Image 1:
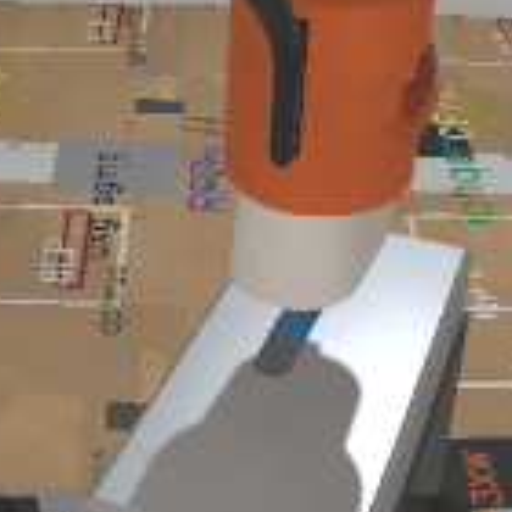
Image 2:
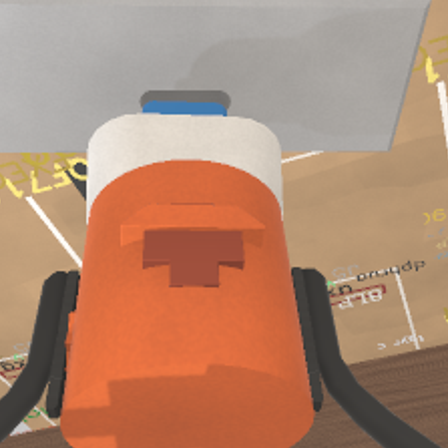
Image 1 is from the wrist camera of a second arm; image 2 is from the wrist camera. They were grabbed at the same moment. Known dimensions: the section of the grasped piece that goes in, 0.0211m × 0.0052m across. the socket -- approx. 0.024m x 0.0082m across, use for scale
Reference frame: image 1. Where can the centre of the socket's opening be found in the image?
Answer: [284, 342]
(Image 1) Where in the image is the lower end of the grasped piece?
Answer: [306, 315]
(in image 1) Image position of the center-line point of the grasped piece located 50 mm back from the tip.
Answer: [324, 99]
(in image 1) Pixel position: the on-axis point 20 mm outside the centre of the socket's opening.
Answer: [290, 264]
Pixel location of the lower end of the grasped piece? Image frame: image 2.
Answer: [184, 109]
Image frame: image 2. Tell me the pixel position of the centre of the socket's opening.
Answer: [185, 102]
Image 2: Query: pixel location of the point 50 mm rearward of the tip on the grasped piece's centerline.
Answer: [186, 278]
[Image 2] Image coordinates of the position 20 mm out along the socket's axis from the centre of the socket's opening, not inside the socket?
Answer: [185, 154]
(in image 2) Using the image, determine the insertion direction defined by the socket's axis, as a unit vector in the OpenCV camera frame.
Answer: [-0.04, -0.62, 0.79]
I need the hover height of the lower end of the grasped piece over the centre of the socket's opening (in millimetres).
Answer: 8 mm
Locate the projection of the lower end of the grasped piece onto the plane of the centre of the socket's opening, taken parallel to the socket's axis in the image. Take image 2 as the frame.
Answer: [184, 89]
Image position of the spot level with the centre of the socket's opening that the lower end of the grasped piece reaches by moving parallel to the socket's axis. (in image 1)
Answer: [304, 346]
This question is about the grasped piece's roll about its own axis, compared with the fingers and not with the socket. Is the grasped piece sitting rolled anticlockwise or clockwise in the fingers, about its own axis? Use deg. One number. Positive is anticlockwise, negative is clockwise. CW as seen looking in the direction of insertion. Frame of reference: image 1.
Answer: -3
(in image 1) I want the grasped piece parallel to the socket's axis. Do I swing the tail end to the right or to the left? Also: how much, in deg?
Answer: 0 degrees
